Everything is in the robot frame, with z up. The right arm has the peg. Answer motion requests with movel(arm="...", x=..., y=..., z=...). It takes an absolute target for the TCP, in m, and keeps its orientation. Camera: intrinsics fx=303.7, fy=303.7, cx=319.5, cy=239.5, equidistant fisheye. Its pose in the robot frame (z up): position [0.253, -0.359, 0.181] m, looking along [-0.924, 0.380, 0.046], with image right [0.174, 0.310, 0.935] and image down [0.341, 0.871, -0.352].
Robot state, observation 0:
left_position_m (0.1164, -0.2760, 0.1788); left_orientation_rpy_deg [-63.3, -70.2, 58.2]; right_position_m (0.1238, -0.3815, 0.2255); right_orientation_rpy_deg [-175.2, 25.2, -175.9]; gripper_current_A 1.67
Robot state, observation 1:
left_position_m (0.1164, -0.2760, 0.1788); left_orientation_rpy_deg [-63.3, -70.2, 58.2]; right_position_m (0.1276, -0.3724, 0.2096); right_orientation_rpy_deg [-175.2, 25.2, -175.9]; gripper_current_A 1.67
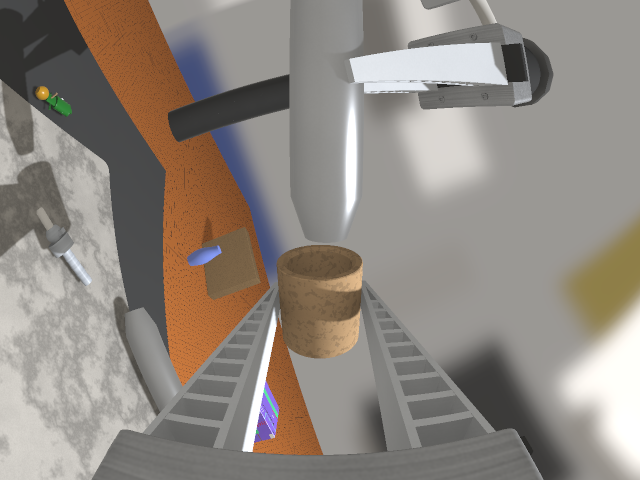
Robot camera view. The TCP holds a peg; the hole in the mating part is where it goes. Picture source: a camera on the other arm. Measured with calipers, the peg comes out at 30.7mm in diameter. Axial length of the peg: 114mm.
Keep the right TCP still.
movel(arm="right", x=0.1276, y=-0.3724, z=0.2096)
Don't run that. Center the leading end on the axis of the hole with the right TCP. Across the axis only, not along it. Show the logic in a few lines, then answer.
Now at (0.1276, -0.3724, 0.2096)
Move by (-0.0050, -0.0007, -0.0021)
x: 0.1276 - 0.0050 = 0.1226
y: -0.3724 - 0.0007 = -0.3731
z: 0.2096 - 0.0021 = 0.2075
Final answer: movel(arm="right", x=0.1226, y=-0.3731, z=0.2075)
